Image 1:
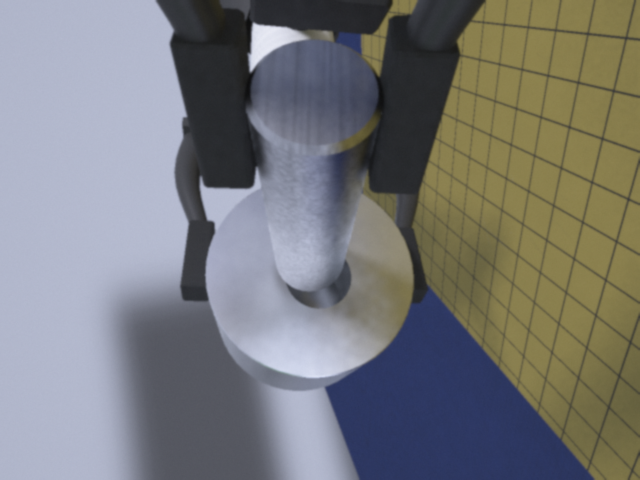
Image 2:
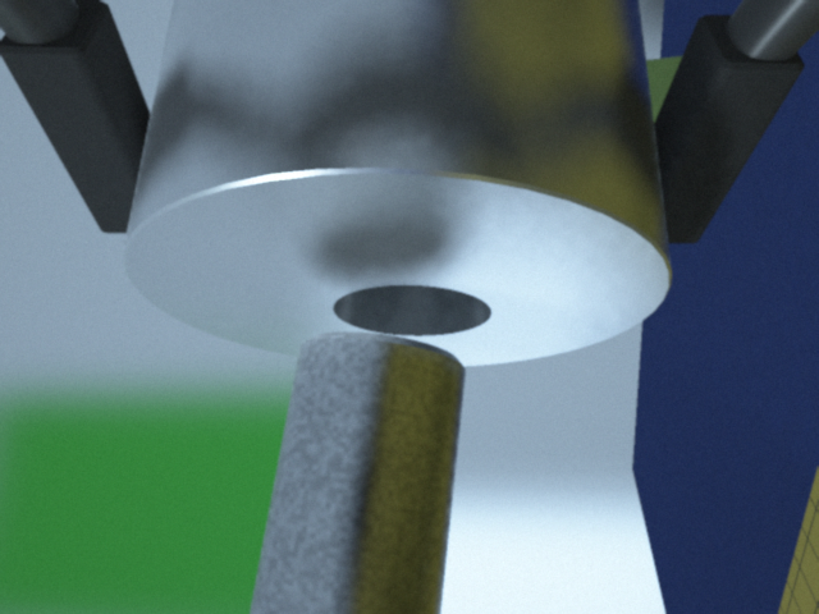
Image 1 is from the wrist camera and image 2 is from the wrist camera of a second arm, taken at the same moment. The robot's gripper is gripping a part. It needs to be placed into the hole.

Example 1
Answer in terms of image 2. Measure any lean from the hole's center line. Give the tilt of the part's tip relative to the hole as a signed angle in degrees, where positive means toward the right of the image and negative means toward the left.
+6°
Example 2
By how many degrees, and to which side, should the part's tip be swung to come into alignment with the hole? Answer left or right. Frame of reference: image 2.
6 degrees, left
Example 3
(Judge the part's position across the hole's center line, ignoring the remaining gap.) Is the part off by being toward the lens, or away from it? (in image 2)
Toward the lens, 3.5 mm.
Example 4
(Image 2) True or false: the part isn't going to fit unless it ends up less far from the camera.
False
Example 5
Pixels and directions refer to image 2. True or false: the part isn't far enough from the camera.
True
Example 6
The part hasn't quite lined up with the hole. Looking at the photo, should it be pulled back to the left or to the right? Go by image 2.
It should be pulled back to the right.
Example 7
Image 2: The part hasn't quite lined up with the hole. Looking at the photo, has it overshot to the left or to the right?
It has overshot to the left.
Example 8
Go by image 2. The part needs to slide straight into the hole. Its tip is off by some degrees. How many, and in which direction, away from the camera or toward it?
2 degrees, toward the camera.
